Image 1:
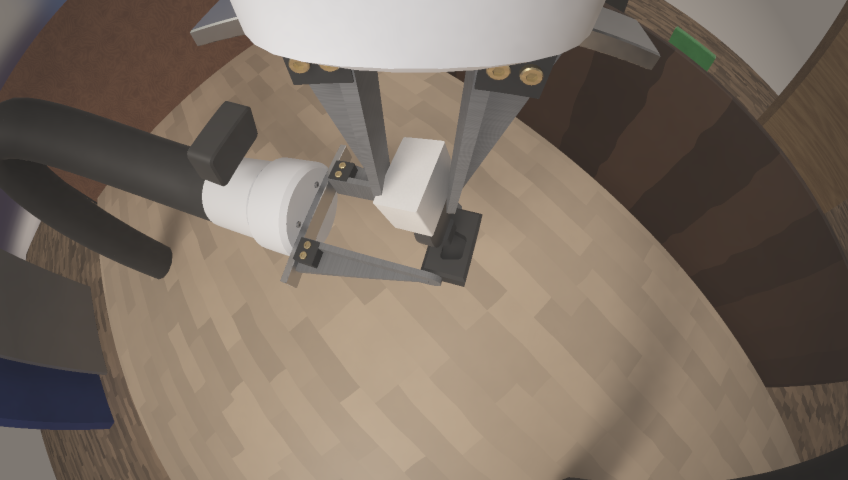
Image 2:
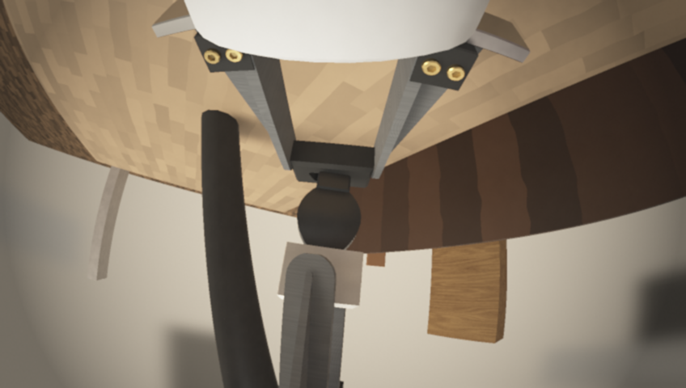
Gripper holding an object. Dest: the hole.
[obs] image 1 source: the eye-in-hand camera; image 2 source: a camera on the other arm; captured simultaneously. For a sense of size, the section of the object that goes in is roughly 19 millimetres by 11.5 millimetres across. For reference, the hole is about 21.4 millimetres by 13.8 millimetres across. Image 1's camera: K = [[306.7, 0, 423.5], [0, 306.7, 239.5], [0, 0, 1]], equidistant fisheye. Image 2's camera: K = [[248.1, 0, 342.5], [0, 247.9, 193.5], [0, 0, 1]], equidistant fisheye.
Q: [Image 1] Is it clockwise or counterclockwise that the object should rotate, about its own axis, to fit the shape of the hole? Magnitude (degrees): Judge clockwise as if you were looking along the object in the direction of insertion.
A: Counterclockwise, 4°

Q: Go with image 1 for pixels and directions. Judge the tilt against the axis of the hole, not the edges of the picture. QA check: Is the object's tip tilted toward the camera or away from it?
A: The tip is tilted 2° toward the camera.

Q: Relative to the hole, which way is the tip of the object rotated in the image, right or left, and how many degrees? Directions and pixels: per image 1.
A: Right, 12 degrees

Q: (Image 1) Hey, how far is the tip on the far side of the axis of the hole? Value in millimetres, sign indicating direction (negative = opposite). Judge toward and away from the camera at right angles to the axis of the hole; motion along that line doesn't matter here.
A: 6.9
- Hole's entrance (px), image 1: [454, 245]
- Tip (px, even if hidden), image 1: [445, 234]
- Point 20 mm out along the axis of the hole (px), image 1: [454, 234]
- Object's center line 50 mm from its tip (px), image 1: [423, 195]
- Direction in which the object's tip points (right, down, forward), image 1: [0.28, 0.37, 0.88]
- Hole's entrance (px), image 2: [326, 178]
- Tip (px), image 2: [334, 178]
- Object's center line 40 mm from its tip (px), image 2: [325, 241]
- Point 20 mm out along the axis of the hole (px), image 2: [322, 208]
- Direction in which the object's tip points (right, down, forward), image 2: [0.10, -0.86, 0.51]
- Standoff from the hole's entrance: 2.4 mm
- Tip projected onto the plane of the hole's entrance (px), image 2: [334, 174]
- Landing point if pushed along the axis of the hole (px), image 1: [445, 235]
